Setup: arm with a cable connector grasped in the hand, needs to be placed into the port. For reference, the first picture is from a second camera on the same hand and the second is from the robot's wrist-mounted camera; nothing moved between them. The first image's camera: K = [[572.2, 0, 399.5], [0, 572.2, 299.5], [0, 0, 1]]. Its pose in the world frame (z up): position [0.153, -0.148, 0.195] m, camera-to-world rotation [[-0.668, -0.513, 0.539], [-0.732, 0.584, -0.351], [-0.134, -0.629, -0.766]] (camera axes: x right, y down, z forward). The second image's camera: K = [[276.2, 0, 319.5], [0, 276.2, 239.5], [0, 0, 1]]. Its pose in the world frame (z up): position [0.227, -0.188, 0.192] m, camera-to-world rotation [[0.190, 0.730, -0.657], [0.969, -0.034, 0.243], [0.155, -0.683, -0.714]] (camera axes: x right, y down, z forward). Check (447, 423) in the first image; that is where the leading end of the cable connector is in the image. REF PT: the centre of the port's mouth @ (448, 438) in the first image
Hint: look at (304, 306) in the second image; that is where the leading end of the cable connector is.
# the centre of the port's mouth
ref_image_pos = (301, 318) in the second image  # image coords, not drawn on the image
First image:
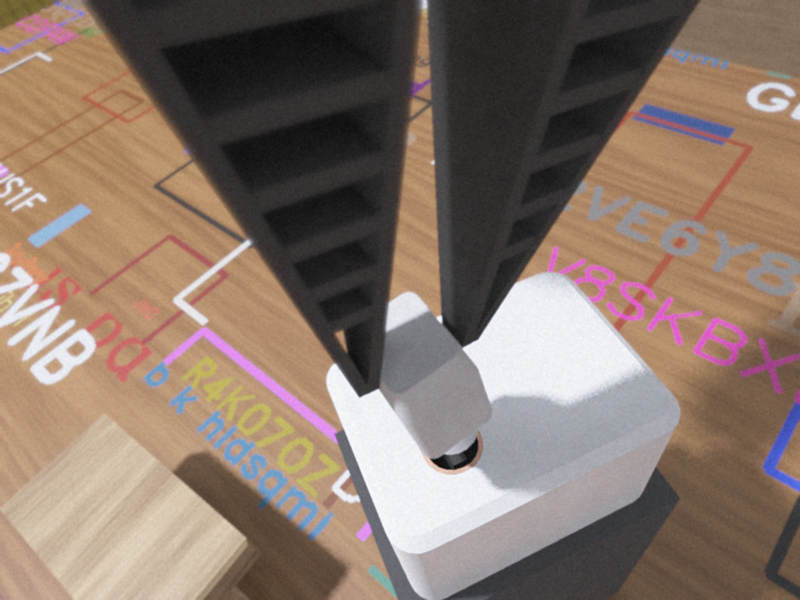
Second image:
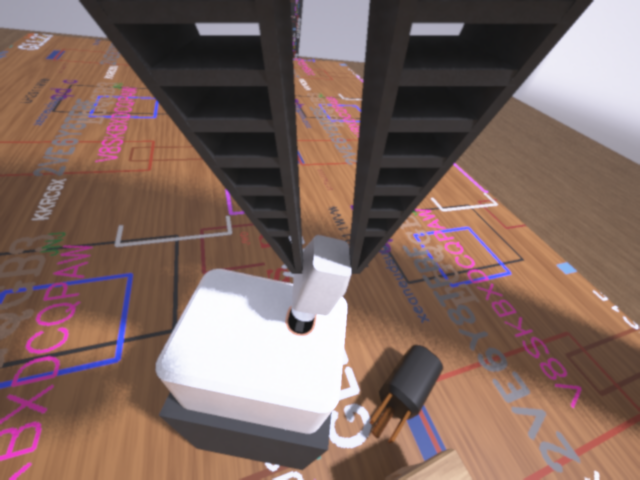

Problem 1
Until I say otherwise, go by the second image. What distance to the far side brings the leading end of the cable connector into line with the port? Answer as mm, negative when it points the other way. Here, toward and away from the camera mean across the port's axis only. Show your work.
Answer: The second image: bottom at (304, 306), port at (301, 318)
The first image: bottom at (447, 423), port at (448, 438)
Let g be the gap along the axis, d the offset away from the second image's camera, and s the offset to the right in the second image
s ≈ 0.0 mm
In the second image it looks 3.7 mm out along the axis: 0.47 g + 0.88 d = 3.7
In the first image it looks 2.2 mm out along the axis: 0.43 g - 0.86 d - 0.27 s = 2.2
Solving: g = 6.5 mm, d = 0.7 mm
Answer: -0.7

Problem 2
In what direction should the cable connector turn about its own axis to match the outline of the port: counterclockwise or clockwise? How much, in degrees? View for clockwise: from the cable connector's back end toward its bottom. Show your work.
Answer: Across its bottom, its midline runs from (291, 304) to (316, 308)
Matched to the port, that would run from (291, 302) to (316, 309)
So it's rolled about 8° counterclockwise
Answer: Clockwise, 8°
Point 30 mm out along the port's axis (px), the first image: (431, 328)
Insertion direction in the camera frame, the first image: [0.13, 0.63, 0.77]
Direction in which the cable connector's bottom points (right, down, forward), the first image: [0.27, 0.55, 0.79]
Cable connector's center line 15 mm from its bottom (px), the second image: (319, 278)
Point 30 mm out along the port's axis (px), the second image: (314, 259)
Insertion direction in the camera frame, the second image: [-0.16, 0.68, 0.71]
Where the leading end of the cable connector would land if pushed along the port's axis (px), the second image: (301, 316)
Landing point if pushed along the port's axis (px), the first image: (450, 442)
